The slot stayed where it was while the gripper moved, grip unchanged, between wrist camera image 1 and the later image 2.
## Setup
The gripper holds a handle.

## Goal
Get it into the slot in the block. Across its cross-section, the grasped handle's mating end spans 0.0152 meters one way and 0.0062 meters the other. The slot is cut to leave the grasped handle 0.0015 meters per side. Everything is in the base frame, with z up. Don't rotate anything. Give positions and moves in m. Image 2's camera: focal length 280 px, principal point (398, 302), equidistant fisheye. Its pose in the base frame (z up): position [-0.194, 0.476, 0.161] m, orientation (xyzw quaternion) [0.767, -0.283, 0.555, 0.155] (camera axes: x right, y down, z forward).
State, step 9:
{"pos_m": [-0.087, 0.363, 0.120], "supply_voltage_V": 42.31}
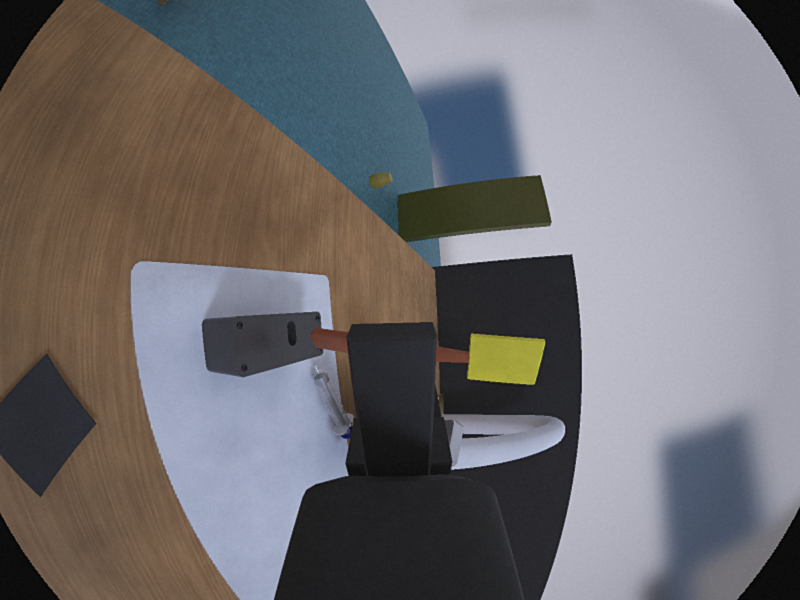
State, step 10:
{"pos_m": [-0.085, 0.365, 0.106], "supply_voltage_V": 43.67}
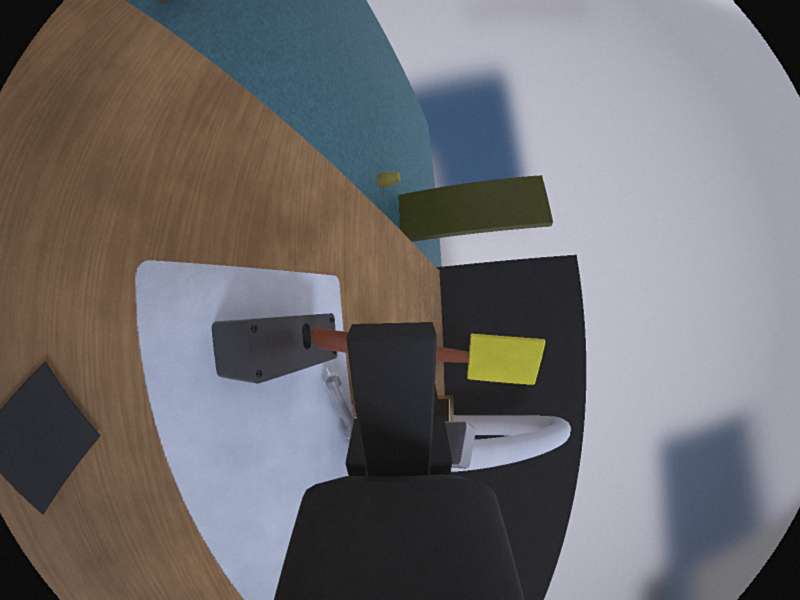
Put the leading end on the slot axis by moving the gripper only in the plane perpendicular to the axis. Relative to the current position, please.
[0.003, -0.002, 0.000]

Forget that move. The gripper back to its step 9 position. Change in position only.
[-0.002, -0.002, 0.014]
